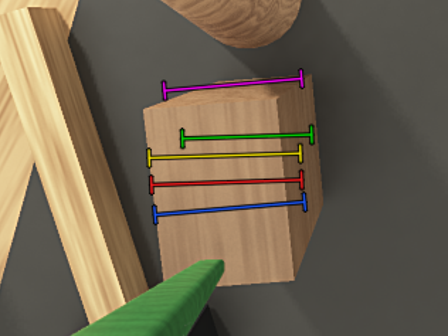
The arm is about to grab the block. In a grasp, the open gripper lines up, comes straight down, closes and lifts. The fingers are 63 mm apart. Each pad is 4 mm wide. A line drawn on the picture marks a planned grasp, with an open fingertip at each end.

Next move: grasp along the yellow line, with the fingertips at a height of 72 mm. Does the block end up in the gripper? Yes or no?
Yes
